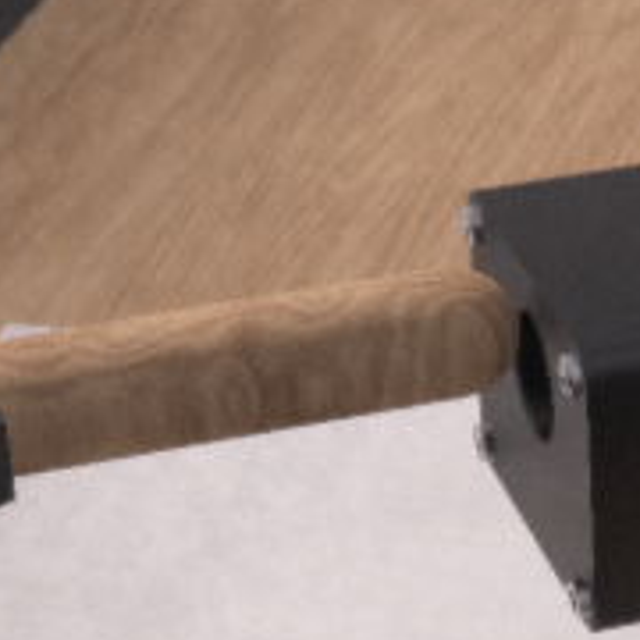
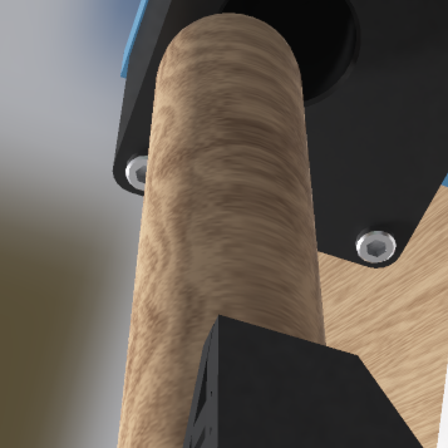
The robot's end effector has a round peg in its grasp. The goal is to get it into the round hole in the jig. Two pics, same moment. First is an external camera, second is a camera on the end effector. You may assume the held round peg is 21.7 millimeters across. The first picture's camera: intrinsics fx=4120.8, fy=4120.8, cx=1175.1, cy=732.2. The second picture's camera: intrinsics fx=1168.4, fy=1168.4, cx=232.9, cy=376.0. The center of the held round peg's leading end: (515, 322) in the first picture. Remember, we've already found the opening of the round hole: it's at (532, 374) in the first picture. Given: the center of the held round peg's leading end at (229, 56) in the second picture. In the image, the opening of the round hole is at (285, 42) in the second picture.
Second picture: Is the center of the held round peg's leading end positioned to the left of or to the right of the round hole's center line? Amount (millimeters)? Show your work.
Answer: Leading end at (229, 56), round hole at (285, 42)
Gap along the axis ≈ 1.1 mm
Pushed straight in, it lands at (229, 52)
Its miss has a component of 57.2 px left
Scale that way ≈ 6.4 px/mm
Offset = 57.2 / 6.4 = 8.9 mm
So: 8.9 mm left
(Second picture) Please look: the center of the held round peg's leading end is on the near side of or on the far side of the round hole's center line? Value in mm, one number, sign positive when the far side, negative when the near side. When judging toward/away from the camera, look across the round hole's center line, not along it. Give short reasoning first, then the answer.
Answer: The second picture: leading end at (229, 56), round hole at (285, 42)
The first picture: leading end at (515, 322), round hole at (532, 374)
Let g be the gap along the axis, d the offset away from the second picture's camera, and s the offset to the right in the second picture
s ≈ -8.9 mm
In the second picture it looks 1.2 mm out along the axis: 0.43 g + 0.9 d + 0.05 s = 1.2
In the first picture it looks 1.1 mm out along the axis: 0.97 g + 0.24 d + 0.03 s = 1.1
Solving: g = 1.1 mm, d = 1.3 mm
So: 1.3
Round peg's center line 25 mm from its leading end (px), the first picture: (367, 347)
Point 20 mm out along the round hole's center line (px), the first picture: (414, 395)
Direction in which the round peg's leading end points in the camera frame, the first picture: [0.91, -0.20, 0.37]
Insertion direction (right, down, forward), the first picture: [0.91, -0.20, 0.37]
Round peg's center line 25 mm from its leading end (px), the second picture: (228, 137)
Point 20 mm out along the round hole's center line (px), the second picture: (290, 104)
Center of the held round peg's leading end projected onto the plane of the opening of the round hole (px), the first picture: (521, 320)
